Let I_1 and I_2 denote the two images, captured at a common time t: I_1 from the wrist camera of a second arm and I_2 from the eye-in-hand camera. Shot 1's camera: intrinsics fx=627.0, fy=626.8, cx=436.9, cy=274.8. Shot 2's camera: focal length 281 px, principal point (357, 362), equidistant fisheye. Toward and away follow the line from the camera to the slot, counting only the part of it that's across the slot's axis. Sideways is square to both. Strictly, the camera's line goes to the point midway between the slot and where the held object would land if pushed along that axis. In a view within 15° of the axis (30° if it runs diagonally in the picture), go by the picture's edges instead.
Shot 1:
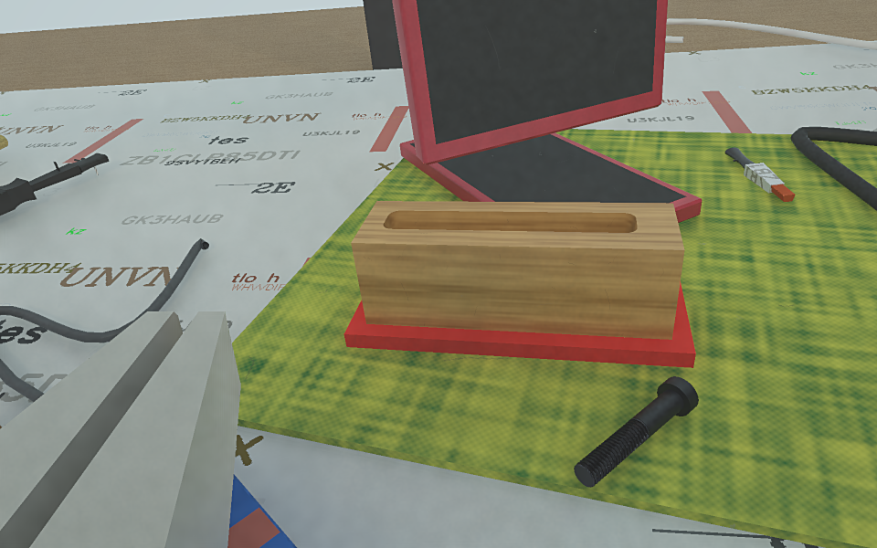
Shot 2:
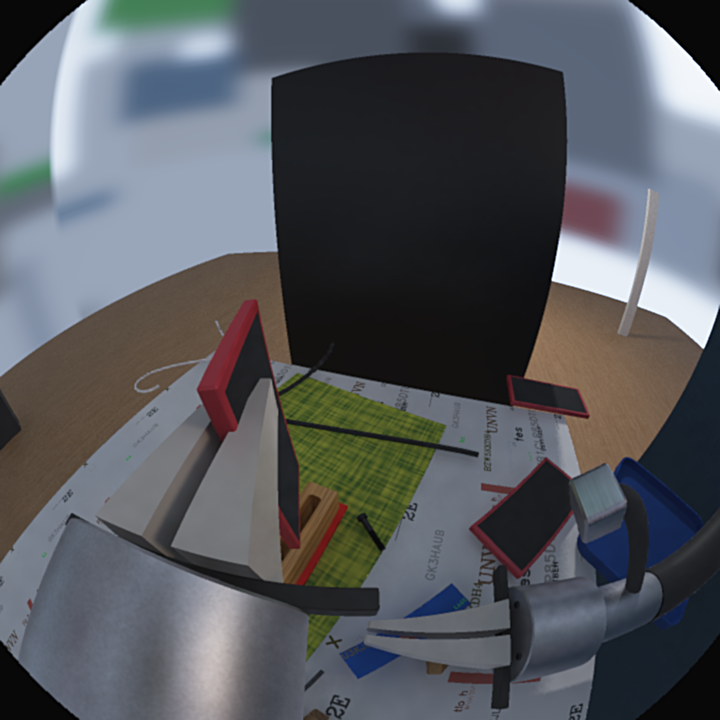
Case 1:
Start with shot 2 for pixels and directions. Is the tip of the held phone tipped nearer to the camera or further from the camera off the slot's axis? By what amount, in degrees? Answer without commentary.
1° further

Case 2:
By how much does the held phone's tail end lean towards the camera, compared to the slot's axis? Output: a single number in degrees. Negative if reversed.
1

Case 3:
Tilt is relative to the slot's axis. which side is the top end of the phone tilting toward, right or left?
left

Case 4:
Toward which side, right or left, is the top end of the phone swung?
left

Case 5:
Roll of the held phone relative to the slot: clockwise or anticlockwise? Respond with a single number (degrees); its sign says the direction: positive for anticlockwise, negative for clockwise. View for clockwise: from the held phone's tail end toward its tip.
30

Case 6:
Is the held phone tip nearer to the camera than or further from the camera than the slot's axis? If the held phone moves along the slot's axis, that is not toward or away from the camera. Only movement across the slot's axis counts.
Further

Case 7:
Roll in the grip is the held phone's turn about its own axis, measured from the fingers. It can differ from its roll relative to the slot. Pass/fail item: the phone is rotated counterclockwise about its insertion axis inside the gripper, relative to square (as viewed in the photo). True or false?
True

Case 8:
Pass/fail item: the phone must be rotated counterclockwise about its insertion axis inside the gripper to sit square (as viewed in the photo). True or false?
False
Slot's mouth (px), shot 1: (505, 221)
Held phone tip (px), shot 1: (542, 131)
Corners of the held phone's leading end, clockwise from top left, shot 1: (420, 158), (646, 102), (658, 106), (427, 165)
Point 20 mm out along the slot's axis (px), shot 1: (503, 155)
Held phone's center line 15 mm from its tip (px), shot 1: (540, 73)
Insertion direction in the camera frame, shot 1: [0.09, 0.84, 0.54]
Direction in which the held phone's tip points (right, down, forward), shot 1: [0.13, 0.84, 0.52]
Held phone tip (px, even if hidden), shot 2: (294, 504)
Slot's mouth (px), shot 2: (293, 530)
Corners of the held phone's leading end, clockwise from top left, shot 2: (291, 467), (298, 466), (299, 547), (291, 548)
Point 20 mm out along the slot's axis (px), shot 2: (288, 519)
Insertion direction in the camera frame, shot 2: [0.01, 0.84, 0.54]
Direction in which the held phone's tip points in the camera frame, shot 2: [0.03, 0.82, 0.57]
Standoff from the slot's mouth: 26.7 mm
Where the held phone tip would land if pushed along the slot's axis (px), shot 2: (300, 520)
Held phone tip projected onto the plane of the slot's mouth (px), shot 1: (542, 222)

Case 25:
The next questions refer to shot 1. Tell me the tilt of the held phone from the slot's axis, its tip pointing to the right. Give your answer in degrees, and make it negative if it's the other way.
2

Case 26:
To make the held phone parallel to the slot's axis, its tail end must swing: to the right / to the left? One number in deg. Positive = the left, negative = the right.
-2
